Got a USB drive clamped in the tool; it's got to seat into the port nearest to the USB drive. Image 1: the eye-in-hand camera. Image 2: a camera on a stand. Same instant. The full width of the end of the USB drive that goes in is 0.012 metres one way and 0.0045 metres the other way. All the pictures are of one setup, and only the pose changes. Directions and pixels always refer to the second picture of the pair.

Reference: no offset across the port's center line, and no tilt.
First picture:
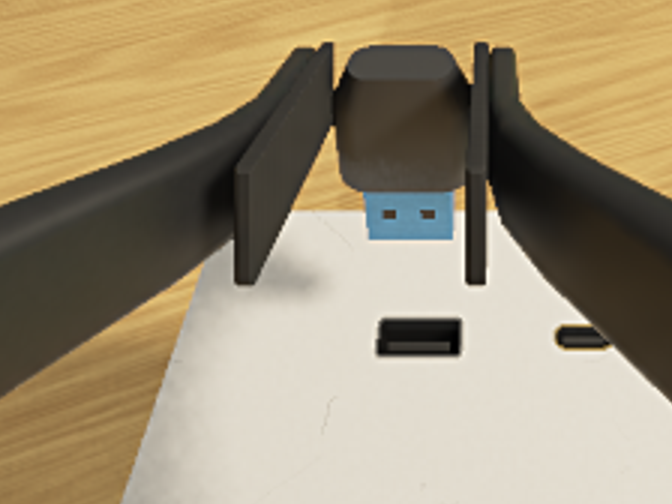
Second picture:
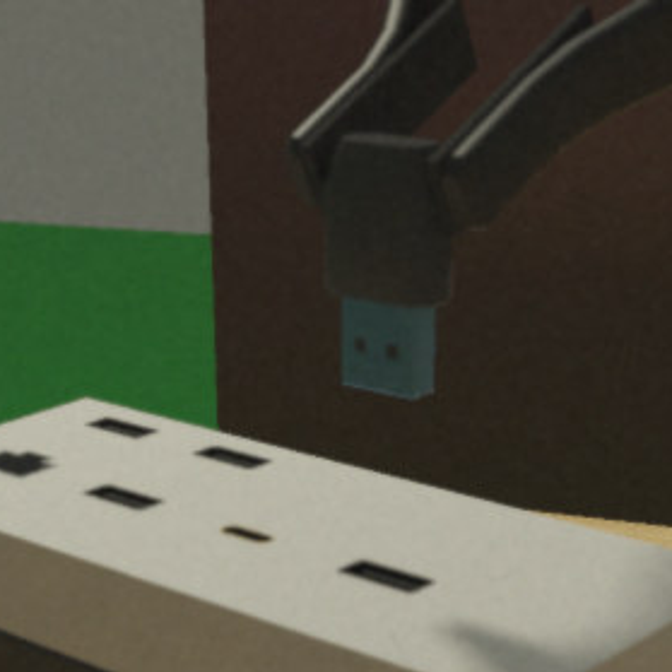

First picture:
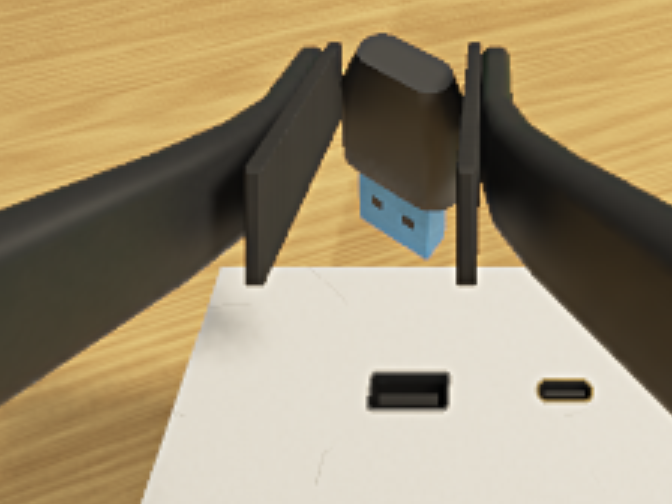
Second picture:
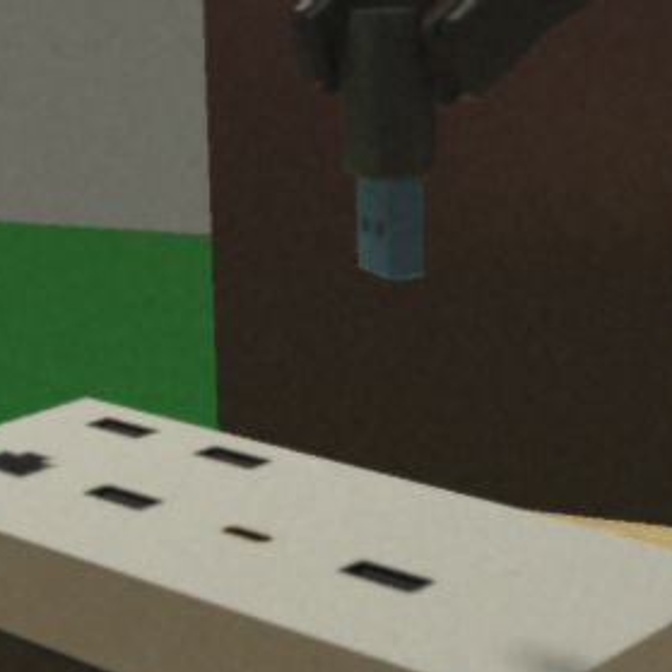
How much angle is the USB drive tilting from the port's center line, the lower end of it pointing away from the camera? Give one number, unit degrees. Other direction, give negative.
-4
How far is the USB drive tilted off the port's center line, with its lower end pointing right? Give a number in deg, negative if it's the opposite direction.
2
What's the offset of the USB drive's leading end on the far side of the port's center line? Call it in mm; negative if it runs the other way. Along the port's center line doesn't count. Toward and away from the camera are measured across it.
2
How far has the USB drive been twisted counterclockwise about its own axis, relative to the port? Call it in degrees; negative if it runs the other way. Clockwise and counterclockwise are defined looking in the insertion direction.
-31
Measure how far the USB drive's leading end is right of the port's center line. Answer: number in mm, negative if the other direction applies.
0
